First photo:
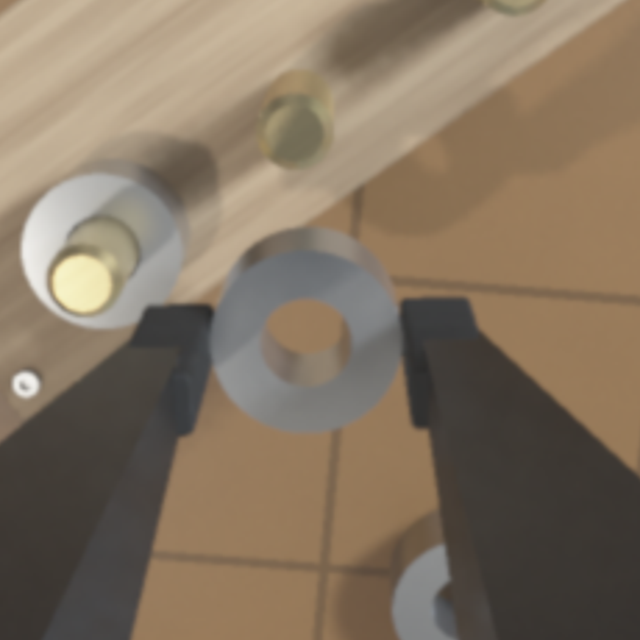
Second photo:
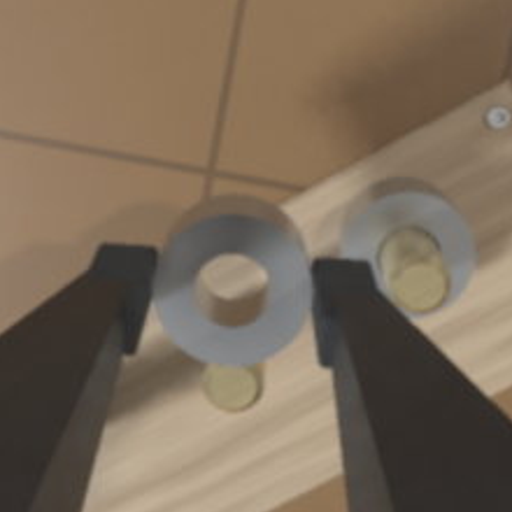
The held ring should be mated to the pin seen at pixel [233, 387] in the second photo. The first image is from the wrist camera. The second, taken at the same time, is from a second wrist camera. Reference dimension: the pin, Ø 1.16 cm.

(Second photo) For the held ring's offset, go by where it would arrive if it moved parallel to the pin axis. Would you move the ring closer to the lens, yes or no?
No
